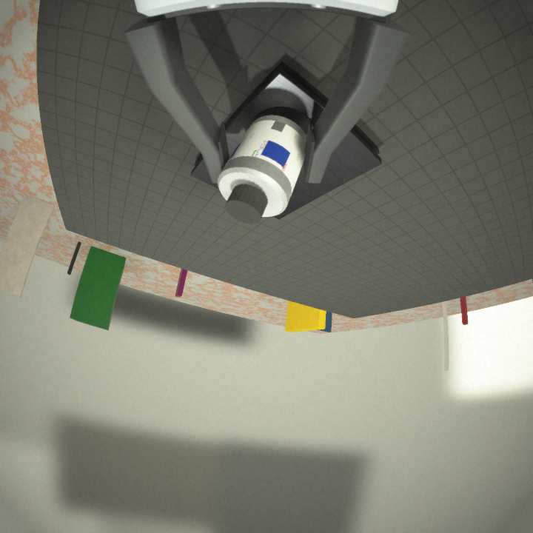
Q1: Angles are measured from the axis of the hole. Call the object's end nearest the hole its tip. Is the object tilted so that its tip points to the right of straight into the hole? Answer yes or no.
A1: yes
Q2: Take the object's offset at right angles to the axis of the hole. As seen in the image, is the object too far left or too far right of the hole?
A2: Too far left
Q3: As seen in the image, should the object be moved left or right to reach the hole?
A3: Right
